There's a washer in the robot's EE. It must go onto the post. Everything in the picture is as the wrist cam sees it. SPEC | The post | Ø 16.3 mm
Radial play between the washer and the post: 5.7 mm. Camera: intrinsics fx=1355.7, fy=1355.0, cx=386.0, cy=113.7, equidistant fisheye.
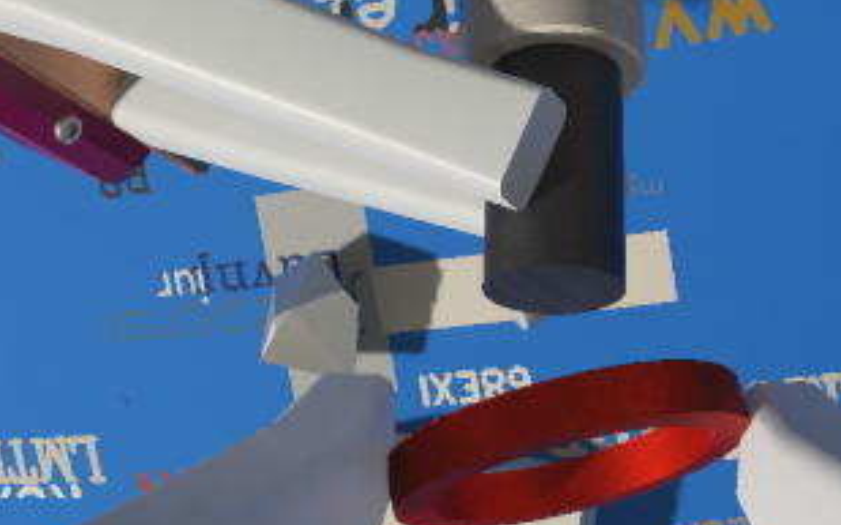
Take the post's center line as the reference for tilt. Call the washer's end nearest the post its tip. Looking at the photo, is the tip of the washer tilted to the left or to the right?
To the left.
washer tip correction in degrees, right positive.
14.5
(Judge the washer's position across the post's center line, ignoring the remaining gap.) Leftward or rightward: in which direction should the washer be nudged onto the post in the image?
Leftward
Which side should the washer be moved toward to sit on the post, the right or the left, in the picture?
left
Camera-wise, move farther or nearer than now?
Farther
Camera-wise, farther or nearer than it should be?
Nearer
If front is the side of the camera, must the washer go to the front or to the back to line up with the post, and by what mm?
To the back, 17.2 mm.
